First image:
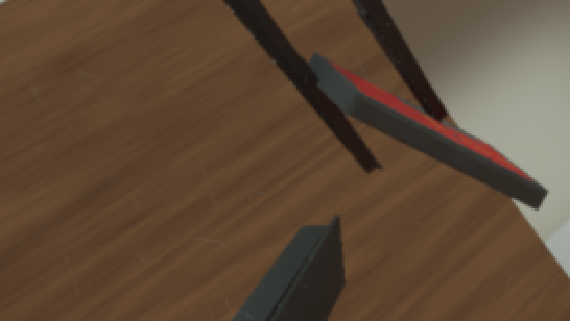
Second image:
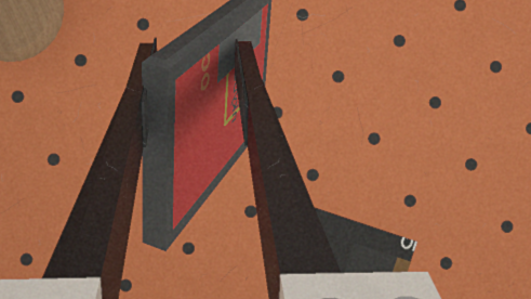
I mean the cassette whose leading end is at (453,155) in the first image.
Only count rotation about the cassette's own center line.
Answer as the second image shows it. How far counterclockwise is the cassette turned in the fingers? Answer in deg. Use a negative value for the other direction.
-27
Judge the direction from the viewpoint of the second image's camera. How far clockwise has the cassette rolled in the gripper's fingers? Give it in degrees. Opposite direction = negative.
27
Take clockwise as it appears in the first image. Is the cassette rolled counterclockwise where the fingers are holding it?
Yes
